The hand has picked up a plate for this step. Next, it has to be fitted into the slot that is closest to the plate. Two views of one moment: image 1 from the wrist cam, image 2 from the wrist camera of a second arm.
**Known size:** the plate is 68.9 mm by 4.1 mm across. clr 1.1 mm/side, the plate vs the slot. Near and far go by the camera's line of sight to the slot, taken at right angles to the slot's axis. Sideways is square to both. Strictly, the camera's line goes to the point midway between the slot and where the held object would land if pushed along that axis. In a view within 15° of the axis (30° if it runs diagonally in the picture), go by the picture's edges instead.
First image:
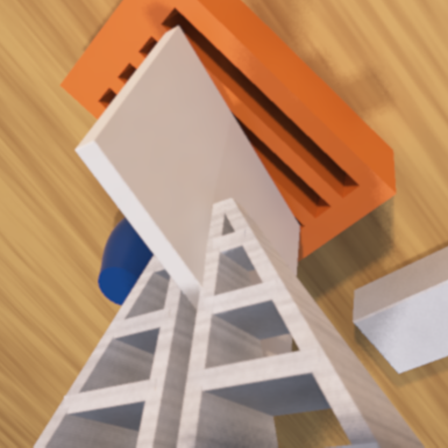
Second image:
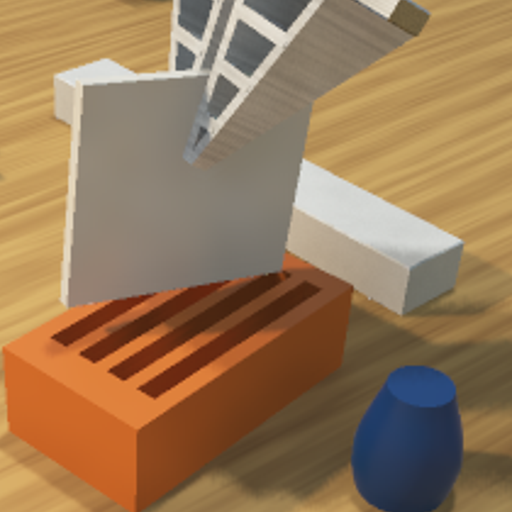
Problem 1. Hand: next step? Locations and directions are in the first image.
Swing the plate's rear end 6° left and 2° to the near side, pivoting on its leading end. Roll it 19° counterclockwise, as seen from its rear end. Shift the plate 1.3 mm left and 1.1 mm to the far side. Then push it straight in.
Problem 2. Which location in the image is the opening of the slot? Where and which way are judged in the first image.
(236, 130)
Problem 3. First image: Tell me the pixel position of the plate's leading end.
(238, 136)
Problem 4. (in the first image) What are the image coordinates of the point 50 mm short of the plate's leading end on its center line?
(204, 254)
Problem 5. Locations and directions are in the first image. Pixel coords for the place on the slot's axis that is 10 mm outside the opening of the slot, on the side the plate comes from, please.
(228, 144)
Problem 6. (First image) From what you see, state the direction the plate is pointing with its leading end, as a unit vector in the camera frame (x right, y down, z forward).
[0.19, -0.52, 0.83]
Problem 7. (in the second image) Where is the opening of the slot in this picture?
(176, 304)
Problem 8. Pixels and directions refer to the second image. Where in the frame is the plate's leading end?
(175, 285)
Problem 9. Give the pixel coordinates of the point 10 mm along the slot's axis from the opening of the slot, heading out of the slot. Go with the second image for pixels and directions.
(177, 274)
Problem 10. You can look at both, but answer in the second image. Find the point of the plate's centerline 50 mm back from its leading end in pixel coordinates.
(198, 113)
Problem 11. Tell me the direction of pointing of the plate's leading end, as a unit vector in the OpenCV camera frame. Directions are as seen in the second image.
[-0.10, 0.81, 0.58]
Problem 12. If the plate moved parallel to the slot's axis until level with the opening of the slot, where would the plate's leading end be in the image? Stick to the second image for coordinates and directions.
(174, 301)
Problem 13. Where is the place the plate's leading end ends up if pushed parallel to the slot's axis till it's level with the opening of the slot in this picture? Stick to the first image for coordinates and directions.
(242, 129)
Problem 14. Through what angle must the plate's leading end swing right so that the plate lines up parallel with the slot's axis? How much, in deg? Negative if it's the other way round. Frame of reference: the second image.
+5
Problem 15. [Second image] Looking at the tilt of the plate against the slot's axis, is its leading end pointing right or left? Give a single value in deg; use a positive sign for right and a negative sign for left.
-5
